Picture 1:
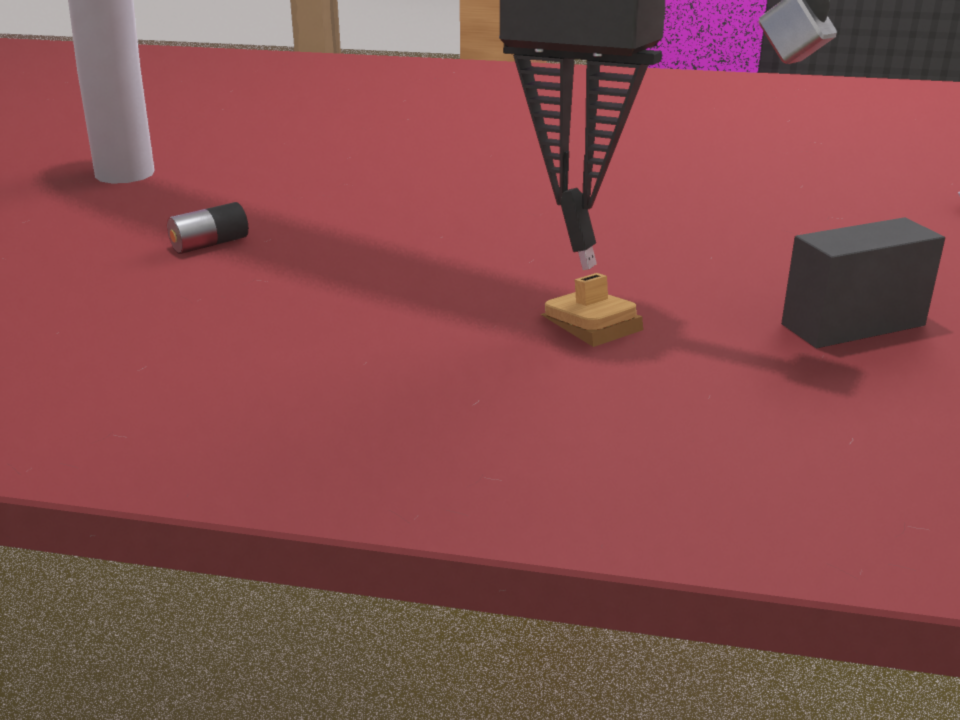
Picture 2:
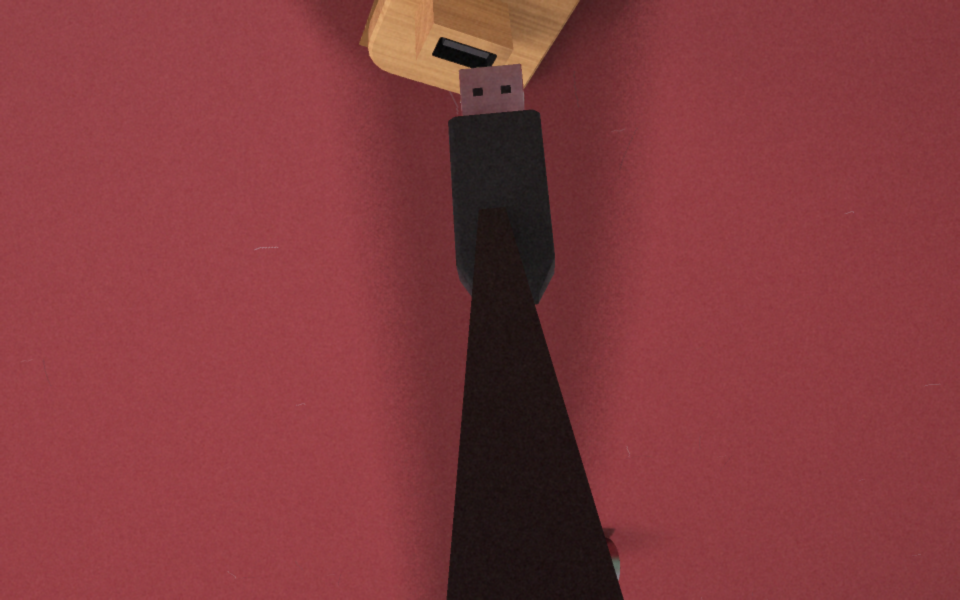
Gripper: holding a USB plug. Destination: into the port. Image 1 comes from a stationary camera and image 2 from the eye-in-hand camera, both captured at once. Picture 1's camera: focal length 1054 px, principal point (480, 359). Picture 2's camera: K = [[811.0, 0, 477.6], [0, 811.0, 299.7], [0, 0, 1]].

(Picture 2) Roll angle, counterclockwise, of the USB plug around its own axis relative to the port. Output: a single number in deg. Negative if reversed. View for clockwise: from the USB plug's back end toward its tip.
29
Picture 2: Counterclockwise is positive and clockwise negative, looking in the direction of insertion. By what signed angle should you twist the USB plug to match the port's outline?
-29°
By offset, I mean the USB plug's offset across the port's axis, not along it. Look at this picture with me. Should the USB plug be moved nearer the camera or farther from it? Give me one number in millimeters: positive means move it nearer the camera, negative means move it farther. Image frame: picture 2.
-2 mm
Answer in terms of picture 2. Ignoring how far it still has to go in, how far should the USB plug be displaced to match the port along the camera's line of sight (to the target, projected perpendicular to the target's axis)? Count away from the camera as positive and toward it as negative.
+2 mm
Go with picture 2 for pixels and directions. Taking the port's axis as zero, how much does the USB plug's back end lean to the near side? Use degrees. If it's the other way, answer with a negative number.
-12
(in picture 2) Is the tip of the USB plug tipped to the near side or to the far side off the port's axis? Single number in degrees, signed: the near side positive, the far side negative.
12
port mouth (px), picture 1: (590, 277)
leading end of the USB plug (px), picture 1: (589, 267)
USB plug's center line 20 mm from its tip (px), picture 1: (581, 235)
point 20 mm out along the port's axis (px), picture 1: (588, 245)
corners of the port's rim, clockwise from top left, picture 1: (579, 279), (596, 274), (601, 276), (585, 280)
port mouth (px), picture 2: (464, 55)
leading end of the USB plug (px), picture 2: (490, 72)
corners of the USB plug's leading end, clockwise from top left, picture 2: (458, 68), (521, 62), (521, 77), (460, 82)
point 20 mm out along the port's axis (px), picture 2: (470, 126)
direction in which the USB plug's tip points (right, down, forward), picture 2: [-0.06, -0.93, 0.36]
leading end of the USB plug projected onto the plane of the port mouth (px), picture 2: (487, 45)
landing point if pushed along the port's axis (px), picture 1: (590, 280)
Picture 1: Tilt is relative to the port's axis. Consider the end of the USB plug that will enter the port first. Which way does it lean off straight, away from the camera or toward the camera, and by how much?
Toward the camera, 6°
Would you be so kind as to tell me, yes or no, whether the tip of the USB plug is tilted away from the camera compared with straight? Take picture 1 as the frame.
No
